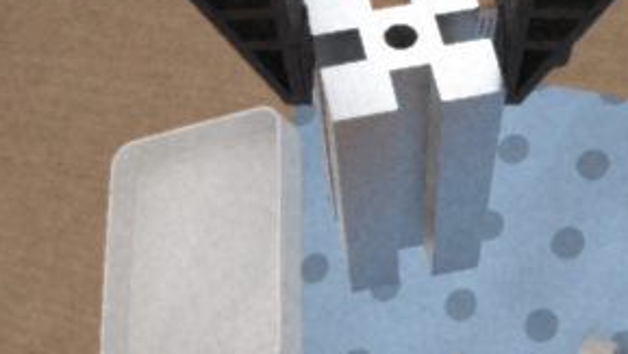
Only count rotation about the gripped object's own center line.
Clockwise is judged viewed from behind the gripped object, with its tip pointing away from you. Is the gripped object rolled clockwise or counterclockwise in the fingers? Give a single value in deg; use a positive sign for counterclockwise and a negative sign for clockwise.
12.9

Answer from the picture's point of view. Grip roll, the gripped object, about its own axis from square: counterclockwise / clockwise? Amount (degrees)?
12.9° counterclockwise

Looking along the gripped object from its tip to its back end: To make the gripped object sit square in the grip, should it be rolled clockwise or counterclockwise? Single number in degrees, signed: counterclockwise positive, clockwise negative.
12.9

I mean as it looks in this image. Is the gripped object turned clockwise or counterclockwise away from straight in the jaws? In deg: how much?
12.9° counterclockwise

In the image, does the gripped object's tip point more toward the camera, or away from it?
away
